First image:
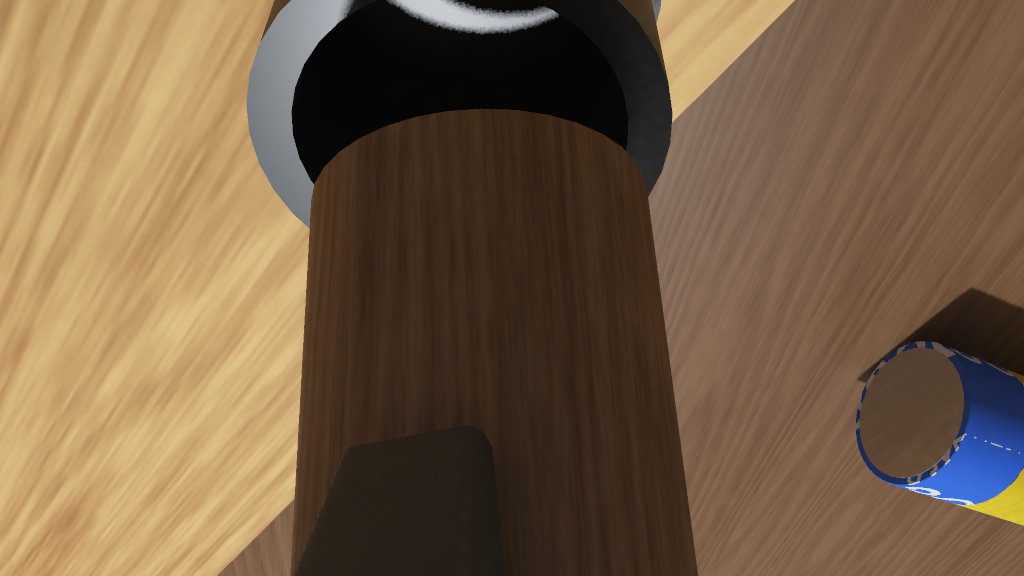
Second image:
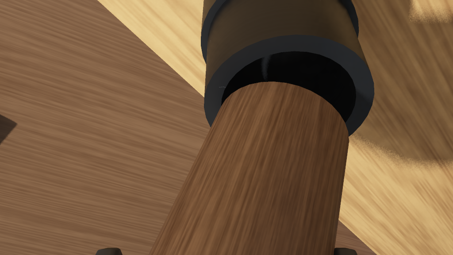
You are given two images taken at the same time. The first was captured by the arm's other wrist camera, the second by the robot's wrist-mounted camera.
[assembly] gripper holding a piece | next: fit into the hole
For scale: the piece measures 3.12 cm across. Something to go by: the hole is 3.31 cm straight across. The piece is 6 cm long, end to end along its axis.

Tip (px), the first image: (480, 211)
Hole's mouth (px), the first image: (460, 139)
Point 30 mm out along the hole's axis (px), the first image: (446, 378)
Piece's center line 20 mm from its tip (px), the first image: (488, 414)
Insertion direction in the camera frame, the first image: [0.00, -0.72, 0.69]
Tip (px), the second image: (280, 135)
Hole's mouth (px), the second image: (287, 106)
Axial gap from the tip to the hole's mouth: 9 mm
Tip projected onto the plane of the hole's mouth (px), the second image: (277, 110)
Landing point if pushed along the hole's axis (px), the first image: (482, 154)

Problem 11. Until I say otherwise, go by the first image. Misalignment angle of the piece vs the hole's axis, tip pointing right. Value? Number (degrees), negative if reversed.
-4

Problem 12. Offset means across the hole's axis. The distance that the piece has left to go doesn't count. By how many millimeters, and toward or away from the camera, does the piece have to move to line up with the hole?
2 mm toward the camera.

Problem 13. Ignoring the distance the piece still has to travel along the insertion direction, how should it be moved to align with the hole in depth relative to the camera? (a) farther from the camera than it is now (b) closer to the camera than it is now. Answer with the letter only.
b

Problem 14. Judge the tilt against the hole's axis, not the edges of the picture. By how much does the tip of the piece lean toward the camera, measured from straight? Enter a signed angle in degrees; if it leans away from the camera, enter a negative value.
17°
